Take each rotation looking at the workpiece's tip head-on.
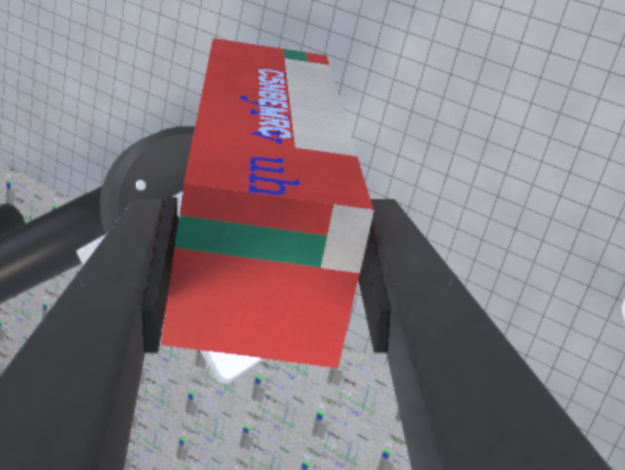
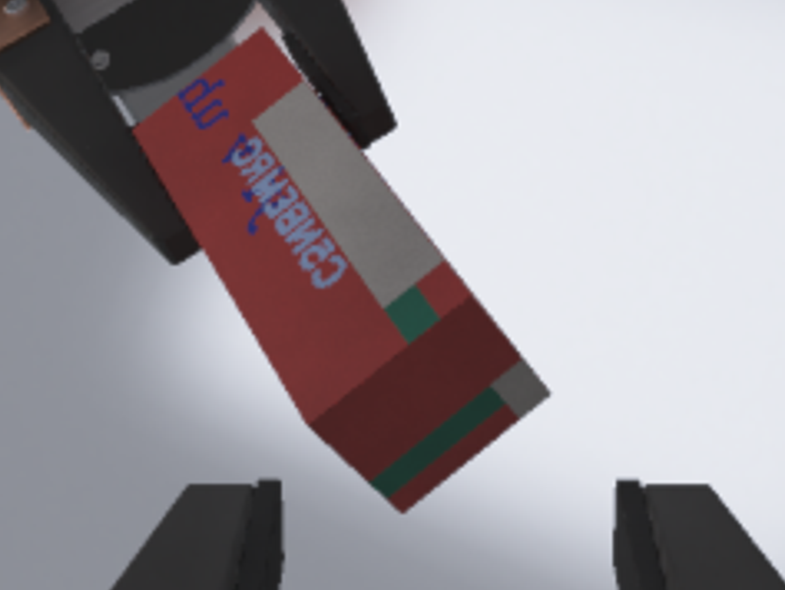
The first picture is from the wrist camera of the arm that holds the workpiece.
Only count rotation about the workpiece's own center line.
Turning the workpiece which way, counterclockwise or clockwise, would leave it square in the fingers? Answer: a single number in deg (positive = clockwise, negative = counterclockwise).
9
